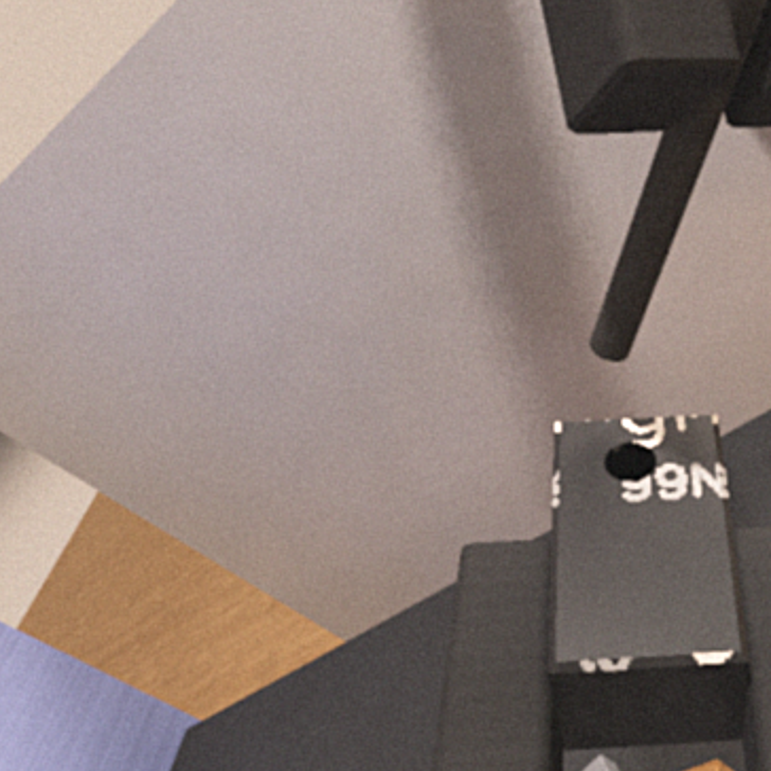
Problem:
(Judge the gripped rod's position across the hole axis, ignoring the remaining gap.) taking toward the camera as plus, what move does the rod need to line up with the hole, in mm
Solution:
+11 mm
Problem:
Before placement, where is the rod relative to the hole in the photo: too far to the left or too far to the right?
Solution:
It's too far to the left.
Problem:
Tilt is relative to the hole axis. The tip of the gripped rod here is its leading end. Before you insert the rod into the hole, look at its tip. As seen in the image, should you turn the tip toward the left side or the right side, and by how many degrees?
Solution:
The right side, 19.7 degrees
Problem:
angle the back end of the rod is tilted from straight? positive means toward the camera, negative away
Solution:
-3.7°
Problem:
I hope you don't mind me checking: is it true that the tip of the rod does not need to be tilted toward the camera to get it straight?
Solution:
Yes
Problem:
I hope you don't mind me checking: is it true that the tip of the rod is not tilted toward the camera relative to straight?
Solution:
No
